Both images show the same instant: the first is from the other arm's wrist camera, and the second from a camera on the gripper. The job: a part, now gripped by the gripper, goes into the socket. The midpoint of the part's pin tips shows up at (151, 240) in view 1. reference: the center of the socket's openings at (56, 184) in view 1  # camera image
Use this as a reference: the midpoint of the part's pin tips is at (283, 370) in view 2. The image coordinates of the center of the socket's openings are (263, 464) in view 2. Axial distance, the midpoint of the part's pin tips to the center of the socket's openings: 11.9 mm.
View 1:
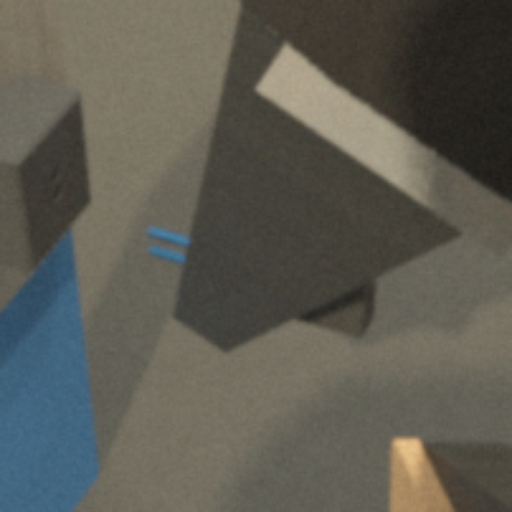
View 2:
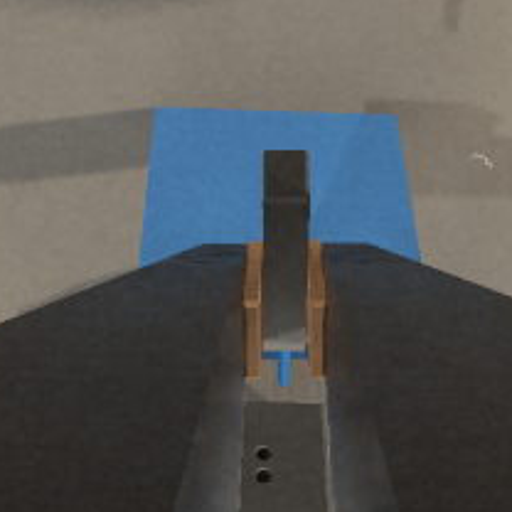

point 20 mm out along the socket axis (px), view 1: (227, 242)
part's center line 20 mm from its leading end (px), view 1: (333, 295)
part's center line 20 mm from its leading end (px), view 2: (285, 210)
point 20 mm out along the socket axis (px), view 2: (274, 328)
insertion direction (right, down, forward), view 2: [-0.07, 0.75, 0.66]
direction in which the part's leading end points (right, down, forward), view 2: [-0.02, 0.75, 0.67]
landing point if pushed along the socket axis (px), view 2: (276, 446)
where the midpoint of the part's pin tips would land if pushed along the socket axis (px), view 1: (52, 206)
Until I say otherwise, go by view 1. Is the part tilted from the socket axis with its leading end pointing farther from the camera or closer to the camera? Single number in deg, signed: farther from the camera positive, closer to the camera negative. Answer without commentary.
-2
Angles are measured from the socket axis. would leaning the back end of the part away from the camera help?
no
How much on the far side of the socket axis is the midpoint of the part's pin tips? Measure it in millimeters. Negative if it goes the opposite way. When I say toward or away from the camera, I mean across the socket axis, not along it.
0.6
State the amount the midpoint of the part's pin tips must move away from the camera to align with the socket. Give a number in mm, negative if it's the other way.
-0.6
